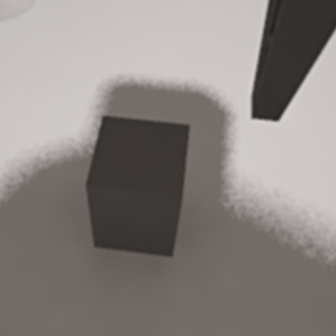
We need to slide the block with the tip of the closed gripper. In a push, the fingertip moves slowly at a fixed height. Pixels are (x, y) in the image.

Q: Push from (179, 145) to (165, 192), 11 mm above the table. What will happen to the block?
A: It slides, and turns clockwise by about 25° (seen from above).
